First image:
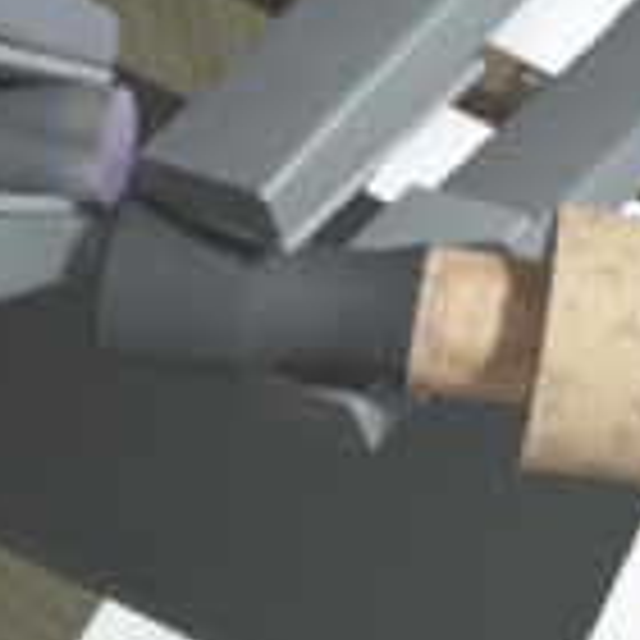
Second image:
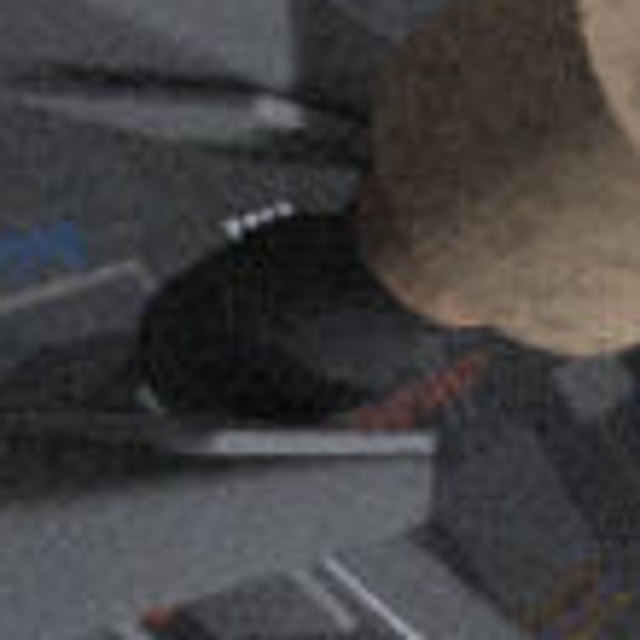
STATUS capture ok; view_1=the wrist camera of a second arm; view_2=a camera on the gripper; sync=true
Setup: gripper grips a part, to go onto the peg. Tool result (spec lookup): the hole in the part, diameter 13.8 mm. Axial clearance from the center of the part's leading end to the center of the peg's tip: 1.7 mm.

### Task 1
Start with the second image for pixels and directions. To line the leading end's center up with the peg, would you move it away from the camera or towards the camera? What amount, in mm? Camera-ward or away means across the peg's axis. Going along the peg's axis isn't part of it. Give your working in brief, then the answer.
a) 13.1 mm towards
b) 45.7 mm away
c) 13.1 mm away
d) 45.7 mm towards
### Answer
The second image: leading end at (236, 358), peg at (133, 478)
The first image: leading end at (118, 276), peg at (117, 146)
Let g be the gap along the axis, d the offset away from the second image's camera, and s the offset downward in the second image
s ≈ -6.6 mm
In the second image it looks 12.0 mm out along the axis: 0.5 g + 0.86 d + 0.03 s = 12.0
In the first image it looks 1.8 mm out along the axis: 0.97 g - 0.11 d - 0.23 s = 1.8
Solving: g = 1.8 mm, d = 13.1 mm
Answer: a
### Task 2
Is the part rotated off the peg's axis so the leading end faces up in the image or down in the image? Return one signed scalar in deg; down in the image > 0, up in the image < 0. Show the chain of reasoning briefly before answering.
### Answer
Leading end at (236, 358)
50 mm back along its center line: (567, 166)
If it were straight, that would be at (577, 209)
The difference has a component of 44.2 px up in the image
At about 12.2 px/mm, that's 44.2 / 12.2 = 3.6 mm
Its rear end leans asin(3.6 / 50) = 4° that way, so its leading end points down in the image
Answer: +4
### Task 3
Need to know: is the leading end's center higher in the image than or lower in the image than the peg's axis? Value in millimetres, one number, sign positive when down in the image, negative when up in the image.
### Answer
-6.6
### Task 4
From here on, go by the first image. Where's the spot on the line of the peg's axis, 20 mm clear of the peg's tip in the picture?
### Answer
(298, 164)
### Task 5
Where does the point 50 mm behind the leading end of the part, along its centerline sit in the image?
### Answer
(557, 335)
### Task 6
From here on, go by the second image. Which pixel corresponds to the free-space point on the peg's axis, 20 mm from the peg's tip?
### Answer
(260, 428)
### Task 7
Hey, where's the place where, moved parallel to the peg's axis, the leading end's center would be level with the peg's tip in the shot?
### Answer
(225, 362)
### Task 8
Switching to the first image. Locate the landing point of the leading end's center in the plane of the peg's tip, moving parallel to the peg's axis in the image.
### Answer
(101, 274)
